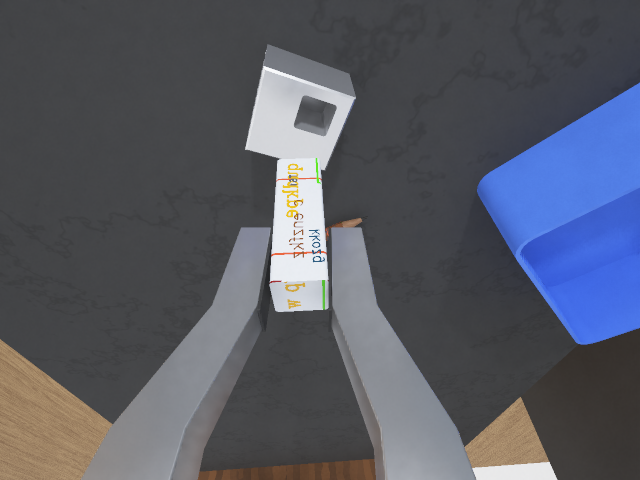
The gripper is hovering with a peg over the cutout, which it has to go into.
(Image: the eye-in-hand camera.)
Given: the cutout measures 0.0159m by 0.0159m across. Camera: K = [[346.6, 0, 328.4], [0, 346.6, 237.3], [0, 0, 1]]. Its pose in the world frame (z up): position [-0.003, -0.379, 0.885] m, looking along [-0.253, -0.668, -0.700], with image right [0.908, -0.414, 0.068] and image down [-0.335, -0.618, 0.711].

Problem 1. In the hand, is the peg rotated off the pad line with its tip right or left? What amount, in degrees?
3° left
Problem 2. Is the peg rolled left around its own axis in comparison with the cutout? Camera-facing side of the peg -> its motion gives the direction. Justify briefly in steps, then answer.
Across its tip, its midline runs from (279, 176) to (320, 175)
Matched to the cutout, that would run from (279, 170) to (319, 180)
So it's rolled about 20° left
Answer: yes
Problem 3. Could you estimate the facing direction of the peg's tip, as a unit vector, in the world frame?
[0.03, 0.05, -1.00]
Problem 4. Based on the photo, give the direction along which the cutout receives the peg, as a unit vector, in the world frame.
[0.00, 0.00, -1.00]
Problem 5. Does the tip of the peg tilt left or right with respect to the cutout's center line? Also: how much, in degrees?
1° right
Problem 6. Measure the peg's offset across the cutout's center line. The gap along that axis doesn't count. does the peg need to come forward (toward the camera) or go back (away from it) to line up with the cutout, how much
forward, 2.5 mm
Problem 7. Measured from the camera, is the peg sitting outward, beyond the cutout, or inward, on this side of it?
Outward
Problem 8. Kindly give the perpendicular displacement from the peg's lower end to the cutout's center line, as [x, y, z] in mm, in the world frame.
[7.6, -0.7, 0.0]
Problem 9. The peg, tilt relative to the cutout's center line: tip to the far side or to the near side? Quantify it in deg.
4° to the near side
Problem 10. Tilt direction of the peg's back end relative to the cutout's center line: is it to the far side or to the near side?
far side
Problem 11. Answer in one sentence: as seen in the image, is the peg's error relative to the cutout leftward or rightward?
Its error is leftward.
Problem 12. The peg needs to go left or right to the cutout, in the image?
Right
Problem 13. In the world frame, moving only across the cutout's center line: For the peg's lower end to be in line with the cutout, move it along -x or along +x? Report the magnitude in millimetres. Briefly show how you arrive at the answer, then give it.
Move right ≈ 7.2 mm, along [0.91, -0.41, 0.00]
Move to the far side ≈ -2.5 mm, along [-0.41, -0.91, 0.00]
x: 7.2 × 0.91 + -2.5 × -0.41 = 7.6 mm
Answer: 7.6 mm +x
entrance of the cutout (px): (314, 116)
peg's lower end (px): (299, 175)
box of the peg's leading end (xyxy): [276, 157, 320, 192]
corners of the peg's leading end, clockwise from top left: (276, 159), (320, 157), (320, 190), (281, 192)
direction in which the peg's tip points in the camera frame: [-0.06, -0.75, 0.65]
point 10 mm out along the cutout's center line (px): (315, 127)
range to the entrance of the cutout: 16.4 cm
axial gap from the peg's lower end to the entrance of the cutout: 40.8 mm
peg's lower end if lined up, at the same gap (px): (319, 169)
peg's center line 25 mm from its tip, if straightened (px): (300, 221)
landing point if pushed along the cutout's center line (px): (299, 122)
